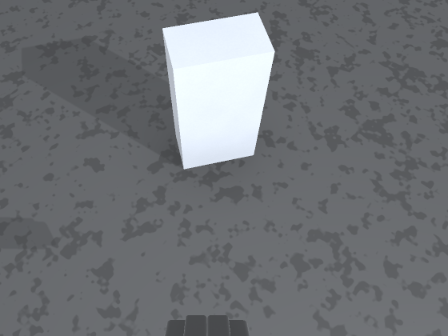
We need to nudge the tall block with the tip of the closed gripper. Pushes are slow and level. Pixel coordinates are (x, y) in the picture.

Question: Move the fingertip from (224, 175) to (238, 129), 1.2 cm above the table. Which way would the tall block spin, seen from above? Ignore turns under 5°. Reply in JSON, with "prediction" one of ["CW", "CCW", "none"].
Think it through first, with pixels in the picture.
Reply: In the picture, it goes mostly up.
The center of mass is at (215, 102). Projected to the push's height, it's at (214, 133).
The push's line passes right of the center of mass.
Pushing up, right of the center of mass, turns it counterclockwise.
Answer: {"prediction": "CCW"}
